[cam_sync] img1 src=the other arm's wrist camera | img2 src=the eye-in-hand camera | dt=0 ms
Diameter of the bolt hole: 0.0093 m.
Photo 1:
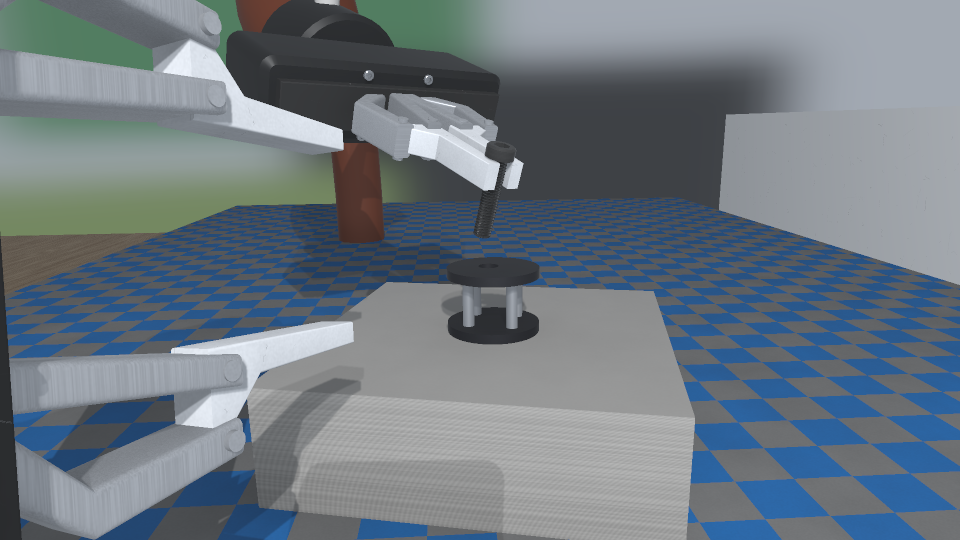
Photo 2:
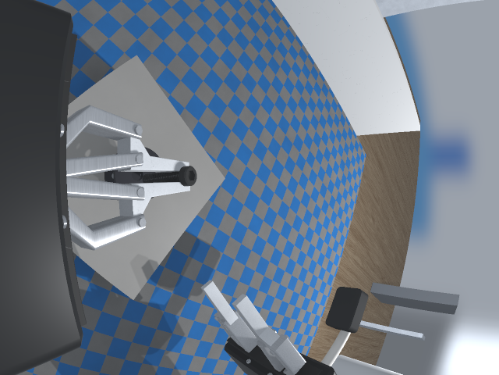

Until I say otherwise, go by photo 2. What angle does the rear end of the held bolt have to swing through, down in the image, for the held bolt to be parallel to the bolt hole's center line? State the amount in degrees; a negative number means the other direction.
1
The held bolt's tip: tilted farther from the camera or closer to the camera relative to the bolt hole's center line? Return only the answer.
Closer
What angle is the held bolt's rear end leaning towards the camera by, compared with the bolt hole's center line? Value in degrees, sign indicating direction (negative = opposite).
-19
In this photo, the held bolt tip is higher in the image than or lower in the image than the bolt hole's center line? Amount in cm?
Lower, 0.39 cm
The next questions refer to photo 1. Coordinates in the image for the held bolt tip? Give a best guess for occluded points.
(481, 234)
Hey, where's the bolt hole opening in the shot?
(488, 265)
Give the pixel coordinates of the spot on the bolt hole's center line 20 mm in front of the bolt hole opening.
(488, 221)
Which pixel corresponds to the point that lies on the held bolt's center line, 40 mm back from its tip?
(501, 147)
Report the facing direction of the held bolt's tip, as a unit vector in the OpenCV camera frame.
[-0.21, 0.87, 0.45]
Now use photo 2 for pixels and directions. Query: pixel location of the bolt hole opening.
(137, 174)
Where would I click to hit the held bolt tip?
(146, 179)
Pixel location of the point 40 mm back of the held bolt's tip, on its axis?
(190, 175)
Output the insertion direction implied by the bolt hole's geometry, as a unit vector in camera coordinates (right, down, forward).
[-0.72, -0.02, 0.70]
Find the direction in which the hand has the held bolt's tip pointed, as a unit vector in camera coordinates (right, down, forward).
[-0.90, 0.03, 0.43]
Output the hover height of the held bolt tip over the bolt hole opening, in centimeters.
1.46 cm
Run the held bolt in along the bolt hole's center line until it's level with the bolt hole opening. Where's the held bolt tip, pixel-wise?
(138, 180)
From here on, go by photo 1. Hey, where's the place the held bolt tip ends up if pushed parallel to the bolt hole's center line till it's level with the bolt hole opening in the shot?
(482, 267)
